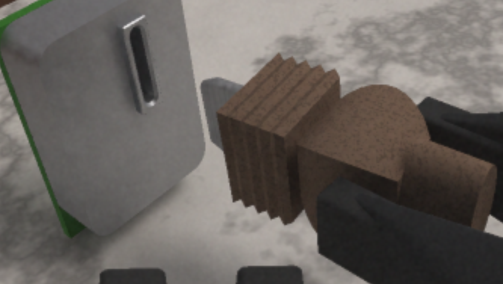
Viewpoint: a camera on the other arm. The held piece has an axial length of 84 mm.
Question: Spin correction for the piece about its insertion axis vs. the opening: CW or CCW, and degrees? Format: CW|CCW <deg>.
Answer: CW 2
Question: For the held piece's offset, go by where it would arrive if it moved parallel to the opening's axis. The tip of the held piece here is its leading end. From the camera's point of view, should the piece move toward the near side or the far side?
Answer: Toward the near side.
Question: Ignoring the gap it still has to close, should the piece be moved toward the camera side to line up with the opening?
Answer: Yes
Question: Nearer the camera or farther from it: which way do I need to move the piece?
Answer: Nearer the camera.
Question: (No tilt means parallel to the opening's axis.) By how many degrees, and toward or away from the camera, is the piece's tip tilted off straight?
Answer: 4 degrees, toward the camera.
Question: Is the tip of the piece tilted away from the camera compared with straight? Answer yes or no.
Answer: no
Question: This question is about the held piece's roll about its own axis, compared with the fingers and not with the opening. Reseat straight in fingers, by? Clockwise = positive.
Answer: +2°
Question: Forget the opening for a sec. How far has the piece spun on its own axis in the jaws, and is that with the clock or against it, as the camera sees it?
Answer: 2 degrees against the clock
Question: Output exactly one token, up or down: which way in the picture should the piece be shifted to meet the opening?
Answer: up
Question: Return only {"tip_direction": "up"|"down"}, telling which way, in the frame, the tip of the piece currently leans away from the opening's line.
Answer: {"tip_direction": "down"}
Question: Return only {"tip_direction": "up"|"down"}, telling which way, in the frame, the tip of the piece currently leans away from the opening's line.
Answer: {"tip_direction": "down"}
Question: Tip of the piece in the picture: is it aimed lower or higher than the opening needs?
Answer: lower
